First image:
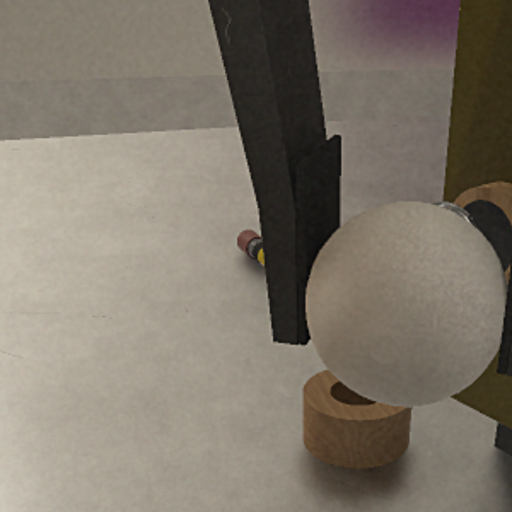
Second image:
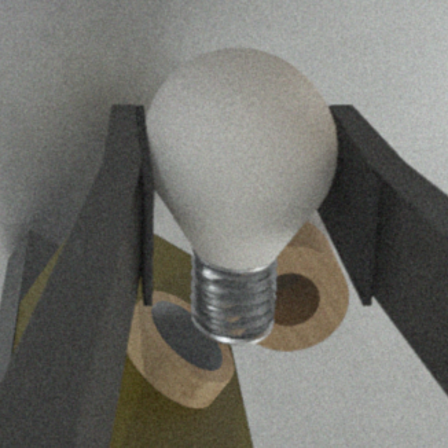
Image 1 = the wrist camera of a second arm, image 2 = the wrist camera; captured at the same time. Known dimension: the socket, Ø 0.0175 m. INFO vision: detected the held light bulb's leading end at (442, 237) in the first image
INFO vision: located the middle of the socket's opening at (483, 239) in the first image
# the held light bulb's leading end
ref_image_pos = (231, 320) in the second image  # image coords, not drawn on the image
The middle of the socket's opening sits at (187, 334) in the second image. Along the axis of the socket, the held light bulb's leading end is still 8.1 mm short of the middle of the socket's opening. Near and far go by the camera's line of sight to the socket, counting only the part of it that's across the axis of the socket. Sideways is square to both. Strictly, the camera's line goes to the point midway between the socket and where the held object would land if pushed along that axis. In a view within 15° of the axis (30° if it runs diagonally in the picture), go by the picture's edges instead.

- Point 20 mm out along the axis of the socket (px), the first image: (422, 258)
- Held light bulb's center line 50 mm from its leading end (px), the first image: (393, 332)
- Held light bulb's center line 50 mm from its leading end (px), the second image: (240, 87)
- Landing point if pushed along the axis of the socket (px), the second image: (209, 349)
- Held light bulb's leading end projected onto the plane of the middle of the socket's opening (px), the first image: (466, 229)
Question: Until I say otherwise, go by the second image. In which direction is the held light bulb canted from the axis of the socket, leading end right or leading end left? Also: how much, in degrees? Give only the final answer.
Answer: Right, 29 deg
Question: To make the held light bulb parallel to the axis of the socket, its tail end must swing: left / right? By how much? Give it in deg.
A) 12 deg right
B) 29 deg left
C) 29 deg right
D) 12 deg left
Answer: C
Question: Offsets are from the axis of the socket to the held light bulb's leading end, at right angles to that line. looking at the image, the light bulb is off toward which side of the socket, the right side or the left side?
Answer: the right side
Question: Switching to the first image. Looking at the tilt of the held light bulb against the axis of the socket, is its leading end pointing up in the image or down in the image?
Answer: Up
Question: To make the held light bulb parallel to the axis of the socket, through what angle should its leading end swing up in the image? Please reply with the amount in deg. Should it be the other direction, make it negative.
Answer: -15
